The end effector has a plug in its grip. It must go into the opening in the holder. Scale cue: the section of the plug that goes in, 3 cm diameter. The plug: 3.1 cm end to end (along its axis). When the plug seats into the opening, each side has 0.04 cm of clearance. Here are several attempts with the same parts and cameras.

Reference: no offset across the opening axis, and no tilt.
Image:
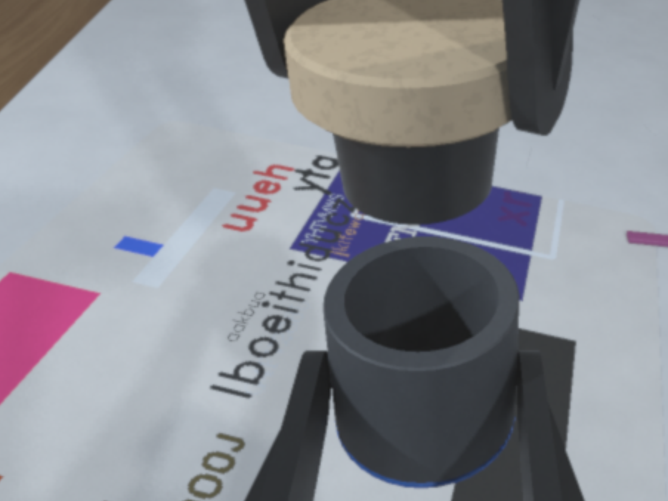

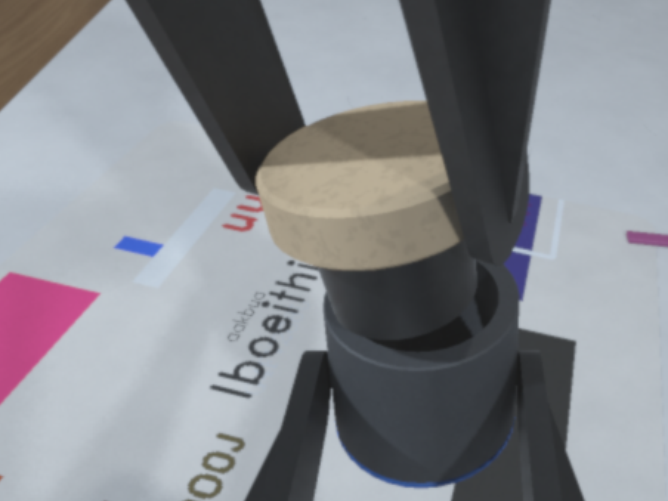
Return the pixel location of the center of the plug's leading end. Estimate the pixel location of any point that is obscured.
[405, 291]
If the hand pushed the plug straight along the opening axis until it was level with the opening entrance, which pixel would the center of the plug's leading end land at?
[406, 316]

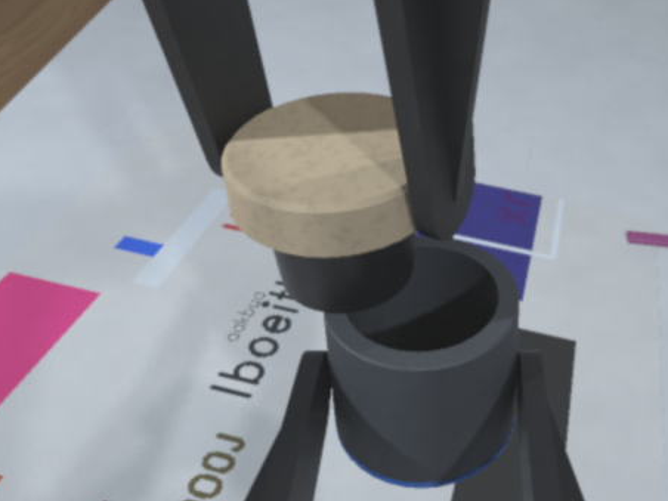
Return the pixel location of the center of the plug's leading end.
[348, 266]
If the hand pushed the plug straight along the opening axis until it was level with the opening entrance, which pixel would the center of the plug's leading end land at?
[348, 268]

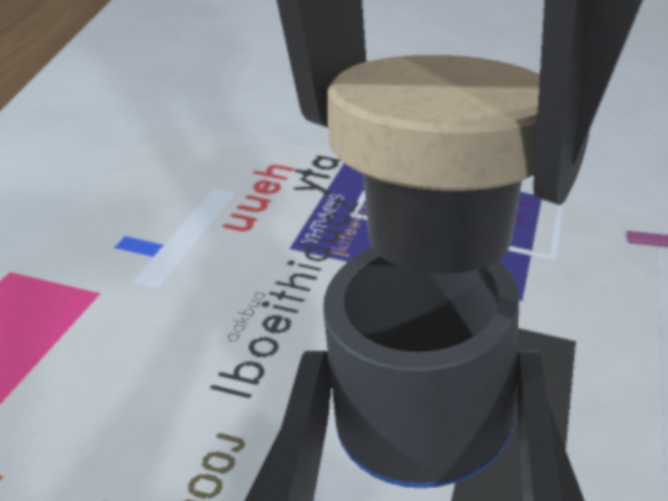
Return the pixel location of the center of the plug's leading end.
[440, 236]
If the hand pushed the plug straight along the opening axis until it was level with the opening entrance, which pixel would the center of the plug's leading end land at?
[441, 291]

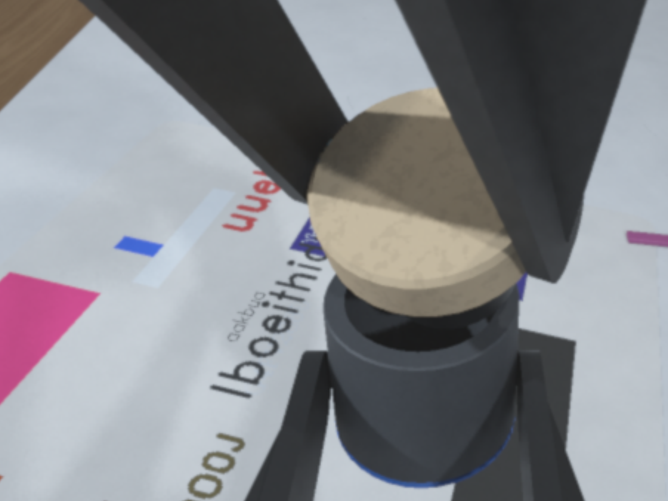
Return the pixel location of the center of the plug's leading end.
[451, 264]
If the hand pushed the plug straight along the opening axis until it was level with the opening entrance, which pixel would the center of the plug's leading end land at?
[451, 285]

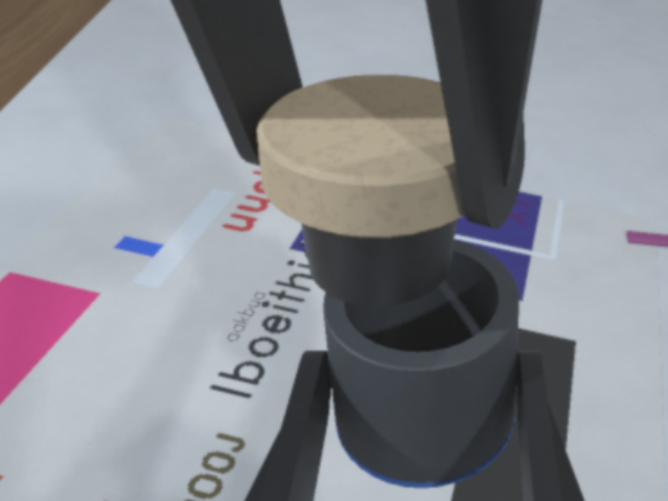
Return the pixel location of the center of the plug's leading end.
[380, 260]
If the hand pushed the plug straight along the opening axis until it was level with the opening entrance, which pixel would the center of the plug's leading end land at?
[382, 296]

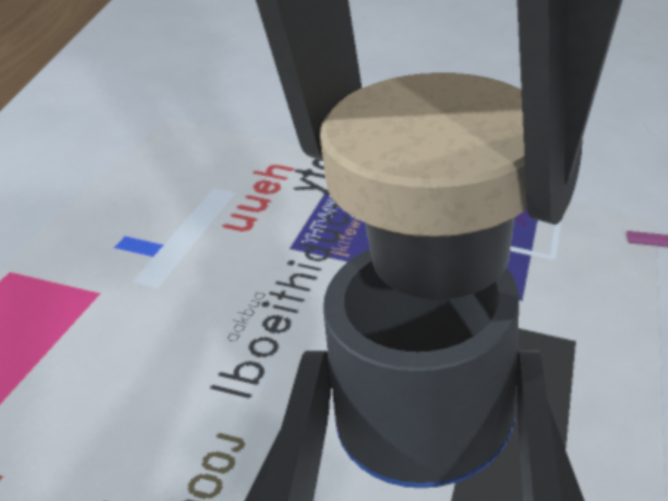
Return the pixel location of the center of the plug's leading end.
[441, 253]
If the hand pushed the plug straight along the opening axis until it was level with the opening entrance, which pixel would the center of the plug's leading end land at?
[441, 281]

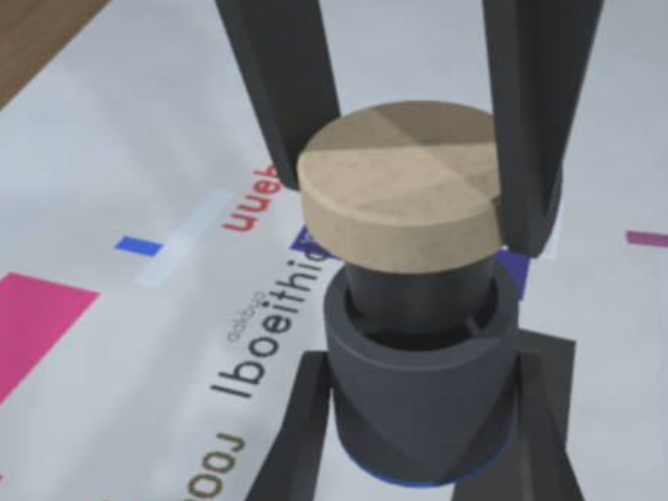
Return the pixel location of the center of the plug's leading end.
[420, 283]
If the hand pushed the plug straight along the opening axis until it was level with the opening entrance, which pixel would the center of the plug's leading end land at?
[420, 295]
